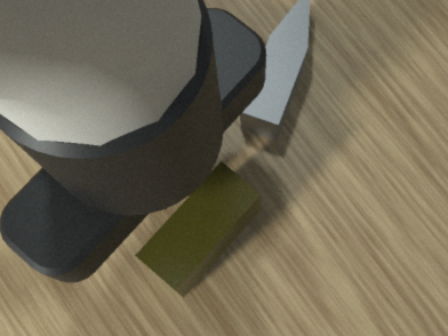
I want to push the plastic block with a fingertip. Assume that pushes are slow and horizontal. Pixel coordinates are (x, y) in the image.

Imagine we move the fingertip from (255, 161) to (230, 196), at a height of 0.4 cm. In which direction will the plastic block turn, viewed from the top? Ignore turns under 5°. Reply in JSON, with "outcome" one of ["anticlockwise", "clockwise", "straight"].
{"outcome": "straight"}
